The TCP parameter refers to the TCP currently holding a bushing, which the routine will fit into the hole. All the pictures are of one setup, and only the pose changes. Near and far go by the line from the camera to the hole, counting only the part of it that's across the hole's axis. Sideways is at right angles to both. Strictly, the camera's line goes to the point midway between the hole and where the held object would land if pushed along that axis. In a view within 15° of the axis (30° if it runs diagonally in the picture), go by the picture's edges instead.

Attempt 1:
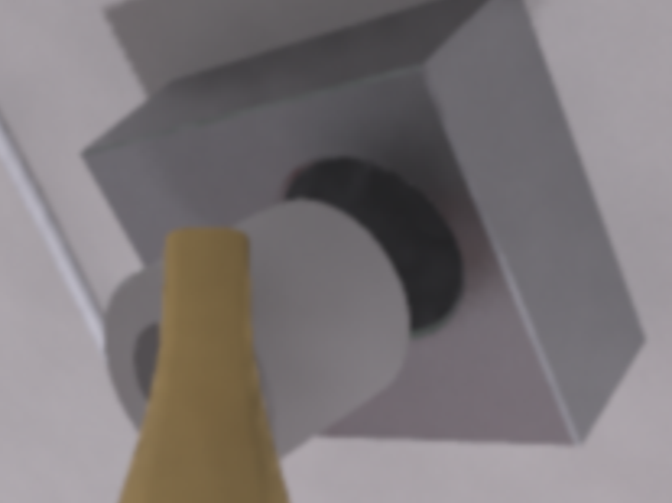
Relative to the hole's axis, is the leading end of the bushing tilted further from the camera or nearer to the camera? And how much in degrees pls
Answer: 6 deg further

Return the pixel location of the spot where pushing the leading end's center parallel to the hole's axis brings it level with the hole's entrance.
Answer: (366, 252)

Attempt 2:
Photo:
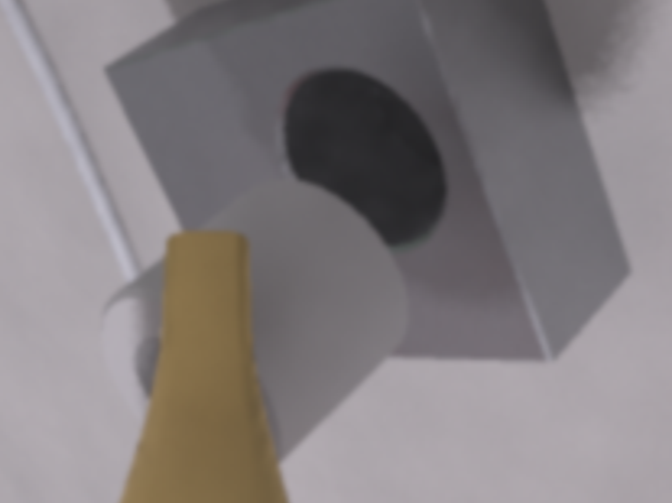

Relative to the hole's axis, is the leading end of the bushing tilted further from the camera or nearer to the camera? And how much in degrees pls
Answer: 0 deg

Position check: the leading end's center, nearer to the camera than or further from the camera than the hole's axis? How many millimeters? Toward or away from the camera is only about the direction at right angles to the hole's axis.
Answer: 6 mm nearer

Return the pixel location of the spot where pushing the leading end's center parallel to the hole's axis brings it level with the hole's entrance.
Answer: (414, 189)

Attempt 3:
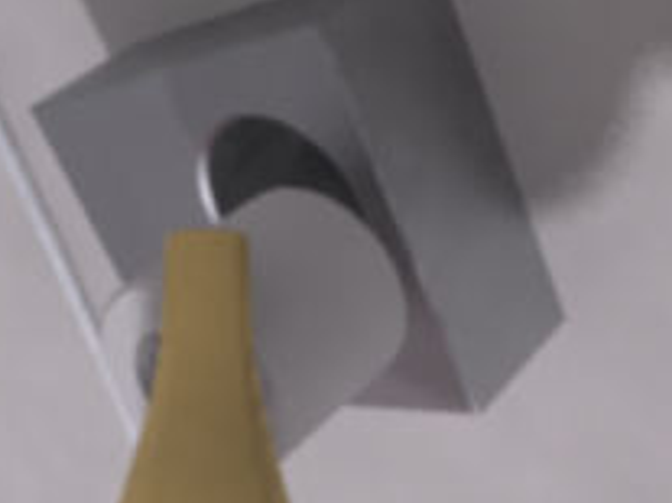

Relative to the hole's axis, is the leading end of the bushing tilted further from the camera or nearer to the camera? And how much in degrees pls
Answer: 5 deg further

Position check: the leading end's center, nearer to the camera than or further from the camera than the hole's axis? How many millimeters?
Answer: 7 mm nearer

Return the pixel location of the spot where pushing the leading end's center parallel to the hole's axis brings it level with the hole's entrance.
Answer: (355, 250)

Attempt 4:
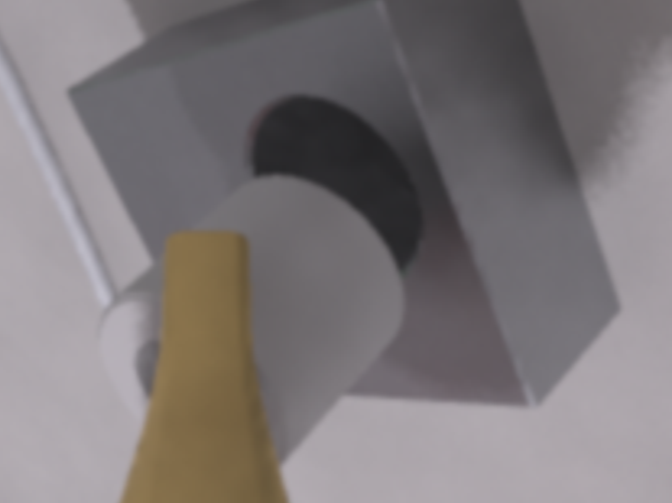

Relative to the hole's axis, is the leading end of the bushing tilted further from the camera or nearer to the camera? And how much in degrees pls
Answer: 2 deg further

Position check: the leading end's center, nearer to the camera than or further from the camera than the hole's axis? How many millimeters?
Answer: 1 mm nearer

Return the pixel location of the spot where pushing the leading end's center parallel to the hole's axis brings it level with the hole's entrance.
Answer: (359, 227)

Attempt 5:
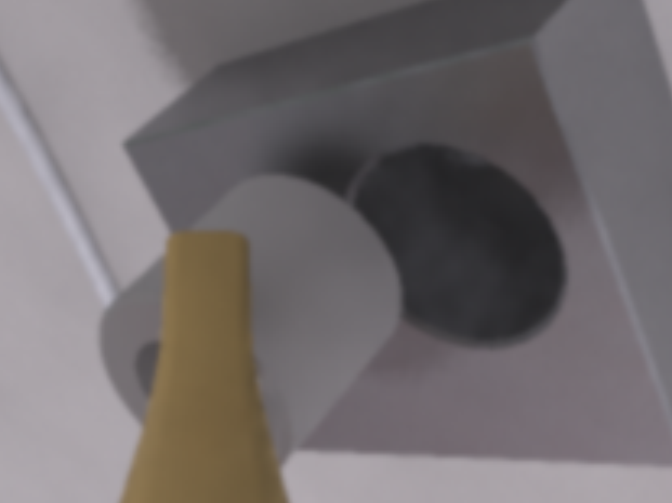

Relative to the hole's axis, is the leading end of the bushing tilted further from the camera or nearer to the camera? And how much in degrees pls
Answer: 0 deg

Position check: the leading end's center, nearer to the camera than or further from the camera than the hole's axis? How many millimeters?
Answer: 14 mm further

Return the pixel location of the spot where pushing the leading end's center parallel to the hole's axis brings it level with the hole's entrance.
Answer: (327, 245)

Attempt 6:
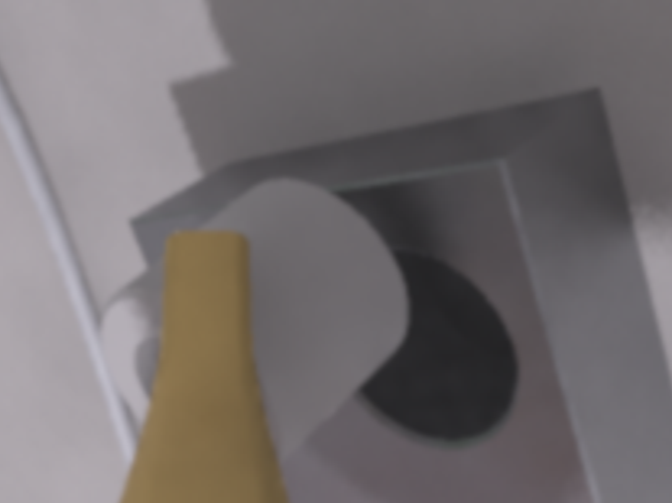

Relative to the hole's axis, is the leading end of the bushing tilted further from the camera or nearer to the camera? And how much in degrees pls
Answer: 6 deg nearer

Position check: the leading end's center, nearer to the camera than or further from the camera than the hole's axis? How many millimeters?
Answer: 1 mm further

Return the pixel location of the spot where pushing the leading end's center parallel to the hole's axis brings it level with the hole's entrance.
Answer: (337, 260)

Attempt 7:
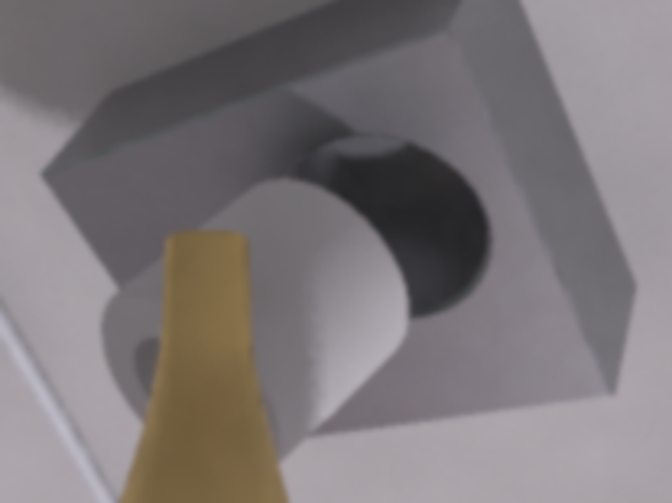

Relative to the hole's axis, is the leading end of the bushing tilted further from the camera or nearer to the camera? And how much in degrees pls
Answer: 7 deg nearer

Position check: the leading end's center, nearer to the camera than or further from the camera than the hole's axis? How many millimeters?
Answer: 3 mm further

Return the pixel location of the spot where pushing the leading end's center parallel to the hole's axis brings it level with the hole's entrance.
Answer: (339, 230)

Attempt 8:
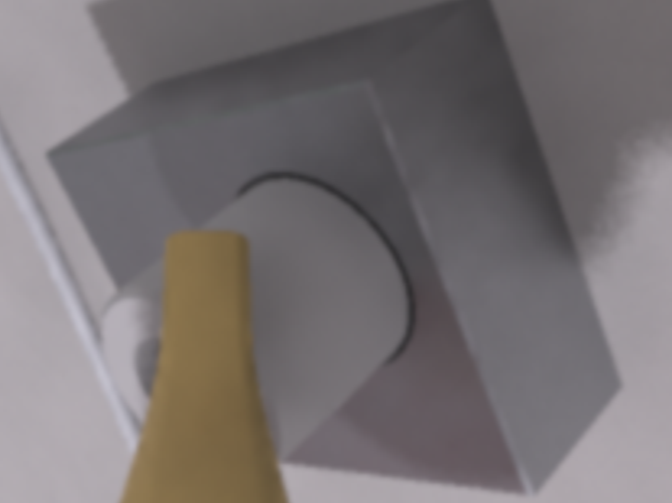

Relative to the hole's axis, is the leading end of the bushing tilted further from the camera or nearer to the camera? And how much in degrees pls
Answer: 0 deg

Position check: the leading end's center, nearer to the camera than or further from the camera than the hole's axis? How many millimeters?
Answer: 0 mm

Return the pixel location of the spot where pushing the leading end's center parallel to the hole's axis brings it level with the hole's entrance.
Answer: (317, 275)
